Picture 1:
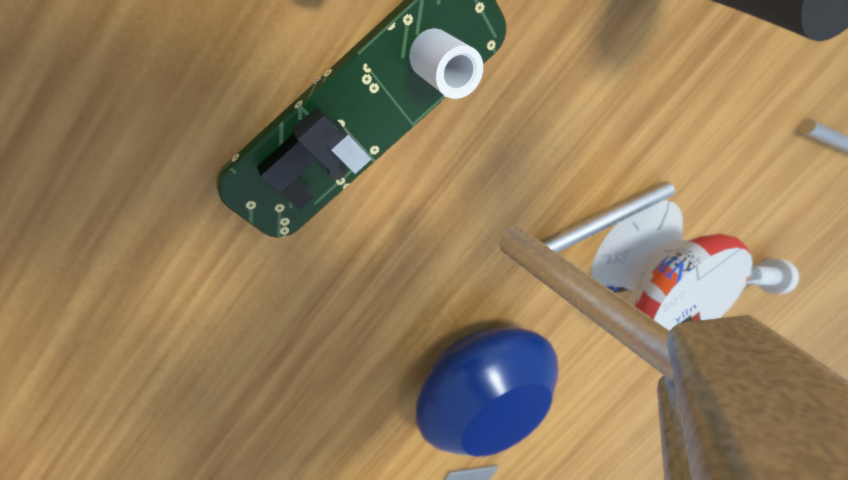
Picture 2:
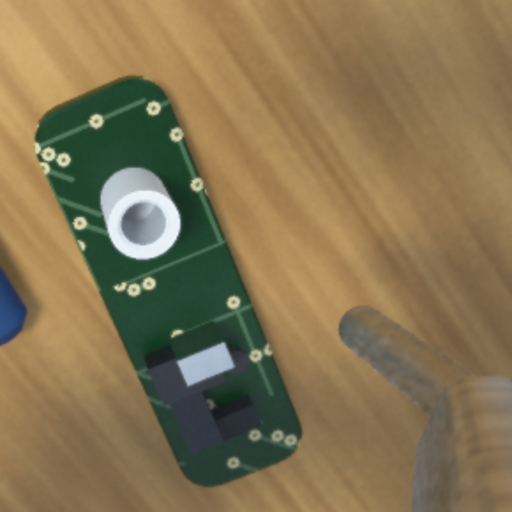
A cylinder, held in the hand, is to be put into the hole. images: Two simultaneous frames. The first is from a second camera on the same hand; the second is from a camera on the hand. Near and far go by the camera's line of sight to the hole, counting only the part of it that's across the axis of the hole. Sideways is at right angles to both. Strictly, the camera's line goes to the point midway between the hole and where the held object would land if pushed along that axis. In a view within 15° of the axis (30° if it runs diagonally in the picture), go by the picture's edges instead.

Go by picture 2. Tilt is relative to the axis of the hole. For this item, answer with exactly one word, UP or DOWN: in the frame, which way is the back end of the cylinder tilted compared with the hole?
UP
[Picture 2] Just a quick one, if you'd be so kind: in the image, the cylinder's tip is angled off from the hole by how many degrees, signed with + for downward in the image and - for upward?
+8.7°
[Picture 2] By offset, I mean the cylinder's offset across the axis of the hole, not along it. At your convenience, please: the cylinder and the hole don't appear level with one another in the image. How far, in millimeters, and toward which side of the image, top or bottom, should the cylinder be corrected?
Toward the top, 5.0 mm
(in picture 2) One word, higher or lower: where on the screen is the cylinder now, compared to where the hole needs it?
lower
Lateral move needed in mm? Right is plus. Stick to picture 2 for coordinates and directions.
-22.3 mm
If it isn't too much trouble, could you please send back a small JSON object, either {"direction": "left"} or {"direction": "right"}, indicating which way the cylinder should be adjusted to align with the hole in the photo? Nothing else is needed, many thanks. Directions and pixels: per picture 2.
{"direction": "left"}
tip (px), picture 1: (511, 239)
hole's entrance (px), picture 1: (460, 72)
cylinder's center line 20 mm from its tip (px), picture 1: (596, 301)
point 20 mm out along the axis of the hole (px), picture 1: (517, 111)
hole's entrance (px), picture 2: (144, 225)
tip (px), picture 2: (361, 328)
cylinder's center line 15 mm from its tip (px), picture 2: (416, 368)
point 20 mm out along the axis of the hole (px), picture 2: (165, 277)
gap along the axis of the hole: 23.8 mm
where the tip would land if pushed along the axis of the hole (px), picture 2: (301, 257)
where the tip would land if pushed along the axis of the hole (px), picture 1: (452, 179)
